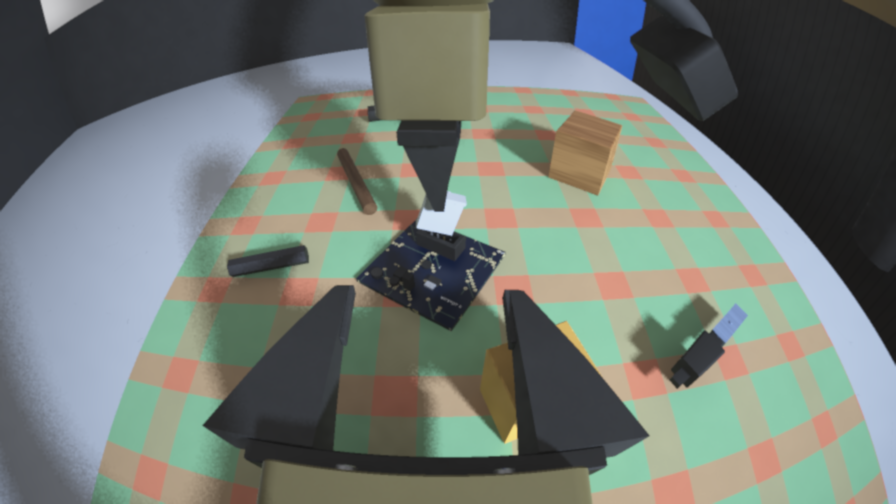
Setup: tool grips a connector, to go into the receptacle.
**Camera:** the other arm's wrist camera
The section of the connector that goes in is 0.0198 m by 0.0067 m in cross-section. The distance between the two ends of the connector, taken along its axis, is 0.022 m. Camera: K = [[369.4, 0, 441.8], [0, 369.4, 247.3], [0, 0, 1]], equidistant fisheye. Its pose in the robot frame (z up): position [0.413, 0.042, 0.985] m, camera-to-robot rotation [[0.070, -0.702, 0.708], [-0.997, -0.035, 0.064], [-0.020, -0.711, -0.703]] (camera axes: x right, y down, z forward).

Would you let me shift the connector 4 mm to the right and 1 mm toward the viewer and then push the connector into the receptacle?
Not yet. Tilt the connector's tail end 19° to the left and 4° toward the viewer, pivoting on its lower end. Turn it 35° clockwise, as seen from its tail end. Then make that move, and guide it straight in.
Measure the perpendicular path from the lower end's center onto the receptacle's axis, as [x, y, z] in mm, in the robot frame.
[-0.4, -3.6, 0.0]
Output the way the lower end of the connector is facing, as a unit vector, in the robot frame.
[-0.10, 0.31, -0.94]
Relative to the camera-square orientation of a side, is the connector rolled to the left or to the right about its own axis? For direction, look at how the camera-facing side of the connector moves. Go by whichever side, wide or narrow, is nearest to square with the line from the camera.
Right
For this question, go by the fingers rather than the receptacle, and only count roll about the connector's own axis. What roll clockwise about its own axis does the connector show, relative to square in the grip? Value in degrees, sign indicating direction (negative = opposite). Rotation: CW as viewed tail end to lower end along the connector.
-6
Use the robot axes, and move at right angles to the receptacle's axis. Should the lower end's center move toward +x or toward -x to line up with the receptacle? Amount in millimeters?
0 mm
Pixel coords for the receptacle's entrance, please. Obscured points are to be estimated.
(440, 233)
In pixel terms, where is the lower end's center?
(434, 228)
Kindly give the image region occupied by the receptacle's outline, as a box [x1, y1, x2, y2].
[421, 223, 459, 244]
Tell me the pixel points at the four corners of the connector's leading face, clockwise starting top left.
(416, 220), (450, 228), (451, 235), (416, 228)
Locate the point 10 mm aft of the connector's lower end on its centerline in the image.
(439, 214)
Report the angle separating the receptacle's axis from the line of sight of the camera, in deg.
48
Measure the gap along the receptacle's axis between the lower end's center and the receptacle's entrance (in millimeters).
3
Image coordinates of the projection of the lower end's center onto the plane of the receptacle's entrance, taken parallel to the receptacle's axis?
(434, 232)
